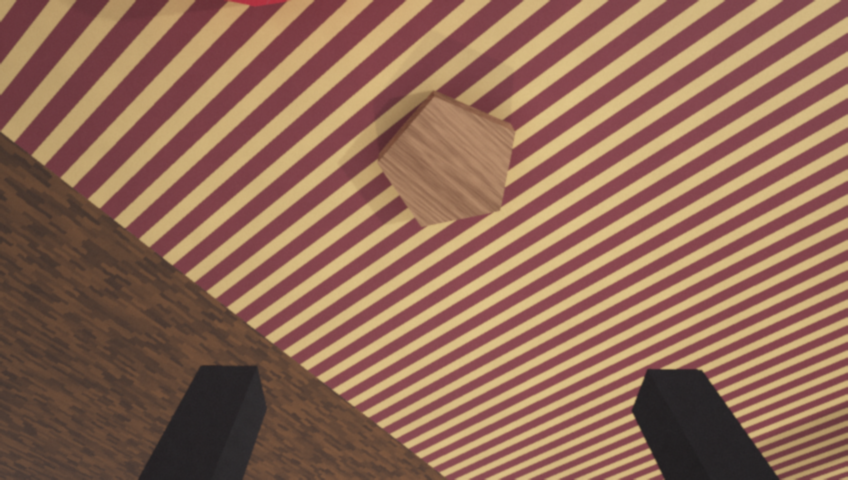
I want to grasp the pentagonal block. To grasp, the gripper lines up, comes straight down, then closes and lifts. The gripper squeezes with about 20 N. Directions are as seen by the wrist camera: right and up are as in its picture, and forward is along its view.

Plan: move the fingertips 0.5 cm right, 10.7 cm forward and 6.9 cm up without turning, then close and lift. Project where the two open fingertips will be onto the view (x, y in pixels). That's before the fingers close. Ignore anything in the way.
(351, 170) and (544, 173)

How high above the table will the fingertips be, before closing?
1.3 cm

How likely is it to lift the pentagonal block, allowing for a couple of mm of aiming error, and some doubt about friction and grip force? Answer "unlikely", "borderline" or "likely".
borderline

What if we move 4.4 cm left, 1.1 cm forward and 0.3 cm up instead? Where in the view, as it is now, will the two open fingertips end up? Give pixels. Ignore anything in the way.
(116, 360) and (459, 363)

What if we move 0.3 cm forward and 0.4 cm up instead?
(268, 364) and (630, 367)

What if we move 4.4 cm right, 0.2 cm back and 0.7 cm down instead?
(441, 413) and (818, 415)

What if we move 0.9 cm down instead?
(264, 420) and (636, 422)

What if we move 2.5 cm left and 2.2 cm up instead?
(163, 296) and (537, 300)

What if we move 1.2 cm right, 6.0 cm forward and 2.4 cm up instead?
(350, 271) and (594, 275)

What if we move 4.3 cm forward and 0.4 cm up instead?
(308, 331) and (578, 334)
